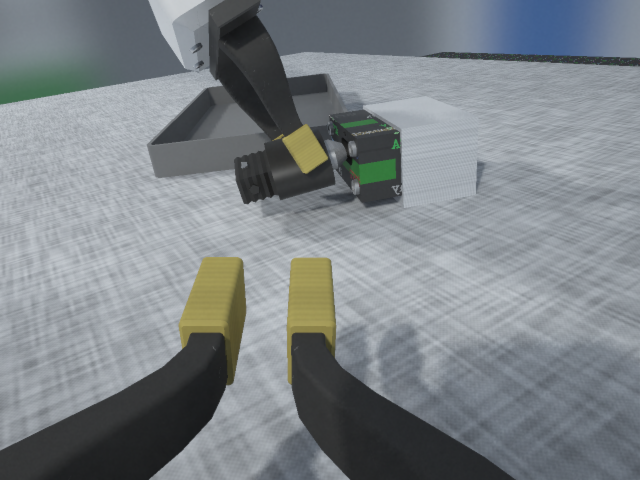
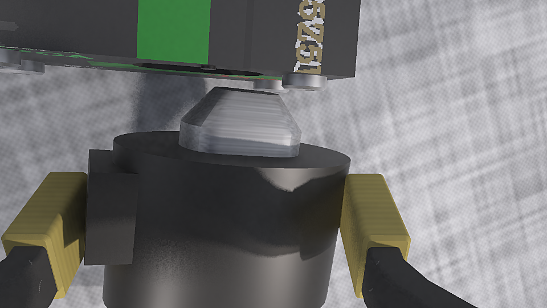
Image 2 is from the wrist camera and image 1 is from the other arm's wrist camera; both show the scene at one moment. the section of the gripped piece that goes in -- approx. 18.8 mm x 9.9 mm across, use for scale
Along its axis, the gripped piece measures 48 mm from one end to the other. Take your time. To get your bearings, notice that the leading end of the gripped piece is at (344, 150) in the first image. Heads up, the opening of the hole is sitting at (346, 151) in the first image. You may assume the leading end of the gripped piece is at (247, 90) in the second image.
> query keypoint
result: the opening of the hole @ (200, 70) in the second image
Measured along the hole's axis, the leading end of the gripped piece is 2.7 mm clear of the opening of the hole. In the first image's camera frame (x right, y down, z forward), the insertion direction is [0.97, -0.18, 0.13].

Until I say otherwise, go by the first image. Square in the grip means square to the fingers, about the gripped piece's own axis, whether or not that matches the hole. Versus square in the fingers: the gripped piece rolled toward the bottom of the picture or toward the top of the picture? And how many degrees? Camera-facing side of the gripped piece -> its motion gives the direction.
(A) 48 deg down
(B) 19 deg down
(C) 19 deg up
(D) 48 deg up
B
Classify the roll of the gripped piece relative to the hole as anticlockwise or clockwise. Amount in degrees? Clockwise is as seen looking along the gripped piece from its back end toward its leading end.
Clockwise, 5 deg
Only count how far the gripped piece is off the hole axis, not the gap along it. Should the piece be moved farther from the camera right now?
Yes
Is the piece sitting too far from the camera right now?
No
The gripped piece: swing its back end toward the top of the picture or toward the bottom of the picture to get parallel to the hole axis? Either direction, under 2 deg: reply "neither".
Up
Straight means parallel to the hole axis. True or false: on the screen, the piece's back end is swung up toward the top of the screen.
False
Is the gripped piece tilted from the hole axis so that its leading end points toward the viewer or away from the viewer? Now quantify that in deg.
Toward, 4 deg
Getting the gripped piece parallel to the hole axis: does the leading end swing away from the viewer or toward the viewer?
Away
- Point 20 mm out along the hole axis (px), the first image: (303, 158)
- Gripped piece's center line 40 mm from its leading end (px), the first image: (256, 175)
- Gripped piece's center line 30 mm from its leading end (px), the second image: (223, 275)
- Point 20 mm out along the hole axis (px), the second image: (193, 201)
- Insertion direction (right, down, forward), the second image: [0.06, -0.99, -0.10]
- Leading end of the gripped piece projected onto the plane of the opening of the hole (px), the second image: (248, 72)
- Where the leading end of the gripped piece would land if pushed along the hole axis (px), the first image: (350, 149)
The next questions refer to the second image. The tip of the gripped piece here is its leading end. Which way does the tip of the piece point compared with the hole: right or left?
Right
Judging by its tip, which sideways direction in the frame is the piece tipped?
Right
